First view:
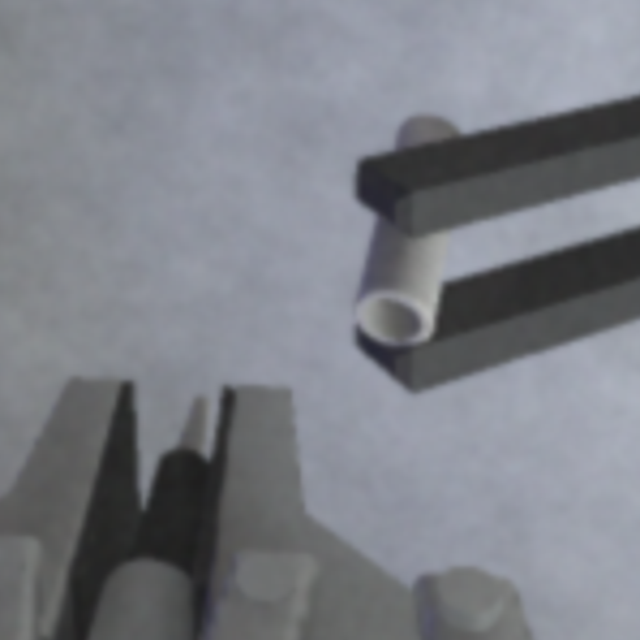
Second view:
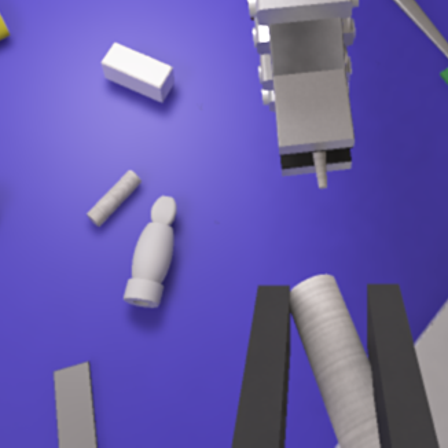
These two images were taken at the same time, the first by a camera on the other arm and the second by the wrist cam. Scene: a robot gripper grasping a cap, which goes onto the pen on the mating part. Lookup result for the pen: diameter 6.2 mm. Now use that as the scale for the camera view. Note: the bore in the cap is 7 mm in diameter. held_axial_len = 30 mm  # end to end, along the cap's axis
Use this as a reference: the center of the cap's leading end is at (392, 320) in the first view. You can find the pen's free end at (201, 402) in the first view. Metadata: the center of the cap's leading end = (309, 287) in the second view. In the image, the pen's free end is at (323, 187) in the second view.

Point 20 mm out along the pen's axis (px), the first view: (229, 288)
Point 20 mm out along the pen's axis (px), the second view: (334, 284)
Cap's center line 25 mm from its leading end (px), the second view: (368, 437)
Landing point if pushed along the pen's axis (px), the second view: (297, 160)
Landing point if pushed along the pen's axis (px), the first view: (387, 462)

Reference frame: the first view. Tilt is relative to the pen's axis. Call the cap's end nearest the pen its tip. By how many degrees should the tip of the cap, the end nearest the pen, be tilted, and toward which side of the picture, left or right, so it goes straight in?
6° to the right

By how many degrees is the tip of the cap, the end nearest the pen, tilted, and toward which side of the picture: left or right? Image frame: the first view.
6° to the left

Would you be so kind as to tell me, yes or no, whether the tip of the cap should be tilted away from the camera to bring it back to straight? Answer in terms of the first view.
No

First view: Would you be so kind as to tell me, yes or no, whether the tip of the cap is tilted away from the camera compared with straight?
Yes

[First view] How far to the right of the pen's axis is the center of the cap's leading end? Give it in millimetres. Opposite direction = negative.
+19.3

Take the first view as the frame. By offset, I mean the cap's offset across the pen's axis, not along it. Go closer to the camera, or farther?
Closer.

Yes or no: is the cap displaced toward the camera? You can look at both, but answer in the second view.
Yes

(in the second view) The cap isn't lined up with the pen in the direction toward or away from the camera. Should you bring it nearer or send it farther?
Farther

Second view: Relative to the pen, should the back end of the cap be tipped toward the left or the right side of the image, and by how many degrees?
Toward the left side, 16 degrees

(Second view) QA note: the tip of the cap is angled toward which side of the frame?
Left
